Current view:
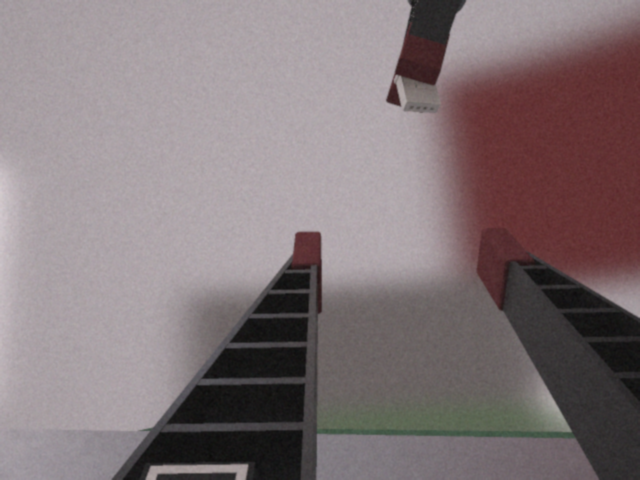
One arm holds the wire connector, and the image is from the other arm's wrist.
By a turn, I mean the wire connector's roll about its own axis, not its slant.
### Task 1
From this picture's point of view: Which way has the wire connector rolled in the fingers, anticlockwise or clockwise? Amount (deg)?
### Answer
Clockwise, 4°

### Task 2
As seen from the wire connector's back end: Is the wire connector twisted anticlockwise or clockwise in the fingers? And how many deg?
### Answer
Anticlockwise, 4°

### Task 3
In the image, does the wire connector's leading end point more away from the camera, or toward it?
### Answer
Toward

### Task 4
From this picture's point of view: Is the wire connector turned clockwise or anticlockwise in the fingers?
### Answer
Clockwise
